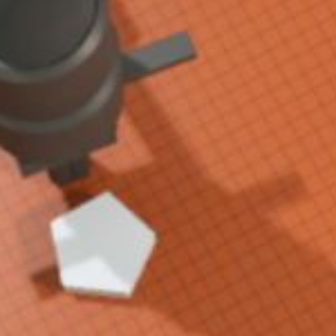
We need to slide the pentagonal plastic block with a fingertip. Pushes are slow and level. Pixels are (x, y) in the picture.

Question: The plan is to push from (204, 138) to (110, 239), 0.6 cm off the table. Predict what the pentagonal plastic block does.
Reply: It slides along with almost no turn.
